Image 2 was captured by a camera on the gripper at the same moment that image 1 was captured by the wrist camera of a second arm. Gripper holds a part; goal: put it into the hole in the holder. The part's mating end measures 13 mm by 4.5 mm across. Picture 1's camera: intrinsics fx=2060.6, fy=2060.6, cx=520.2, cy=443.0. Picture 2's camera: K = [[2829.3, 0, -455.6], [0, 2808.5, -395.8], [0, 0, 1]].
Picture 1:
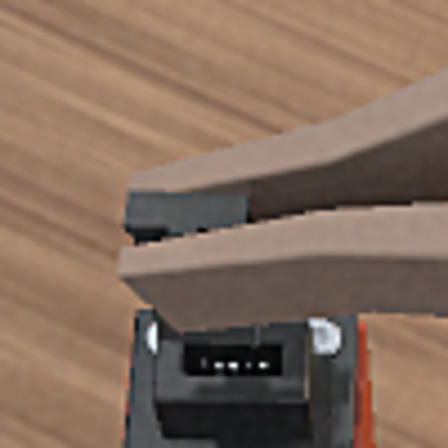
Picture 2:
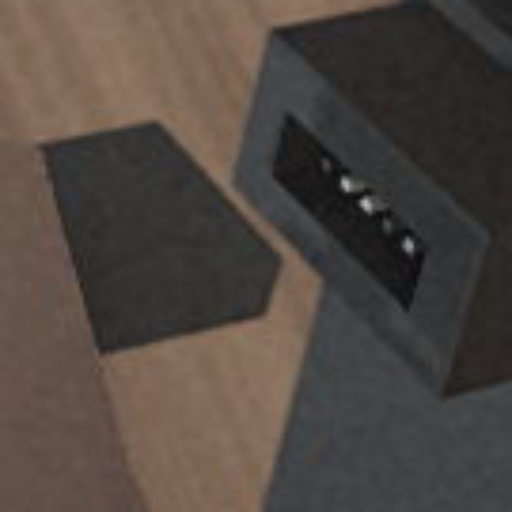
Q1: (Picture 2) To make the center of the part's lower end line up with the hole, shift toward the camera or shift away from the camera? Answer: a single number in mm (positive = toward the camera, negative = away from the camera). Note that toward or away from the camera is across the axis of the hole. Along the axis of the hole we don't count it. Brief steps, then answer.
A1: Picture 2: tip at (214,215), hole at (346,209)
Picture 1: tip at (211,329), hole at (232,359)
Let g be the gap along the axis, d the offset away from picture 2's camera, and s the offset downward in picture 2
s ≈ -1.4 mm
In picture 2 it looks 7.5 mm out along the axis: 0.81 g + 0.59 d = 7.5
In picture 1 it looks -2.0 mm across the axis (right is positive): -0.85 d + 0.53 s = -2.0
Solving: g = 8.2 mm, d = 1.5 mm
Answer: +1.5

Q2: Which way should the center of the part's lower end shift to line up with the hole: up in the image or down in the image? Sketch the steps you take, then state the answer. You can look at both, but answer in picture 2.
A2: Tip at (214,215), hole at (346,209)
Gap along the axis ≈ 8.3 mm
Pushed straight in, it lands at (325,189)
Its miss has a component of 23.9 px up in the image
Scale that way ≈ 16.93 px/mm
Offset = 23.9 / 16.93 = 1.4 mm
Answer: down
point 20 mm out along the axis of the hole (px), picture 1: (217,285)
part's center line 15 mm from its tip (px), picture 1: (199,271)
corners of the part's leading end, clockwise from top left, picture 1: (164,312), (262,317), (258,347), (159,342)
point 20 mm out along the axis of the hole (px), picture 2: (68,274)
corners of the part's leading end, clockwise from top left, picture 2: (162,118), (288,258), (269,316), (146,175)
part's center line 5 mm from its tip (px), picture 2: (145,230)
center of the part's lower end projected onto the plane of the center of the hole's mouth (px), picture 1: (217,359)

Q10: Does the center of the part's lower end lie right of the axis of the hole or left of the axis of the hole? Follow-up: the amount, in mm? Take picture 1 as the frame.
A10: left, 2.0 mm

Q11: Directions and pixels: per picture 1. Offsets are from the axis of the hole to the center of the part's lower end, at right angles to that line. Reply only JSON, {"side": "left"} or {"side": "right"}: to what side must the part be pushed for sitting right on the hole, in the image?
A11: {"side": "right"}
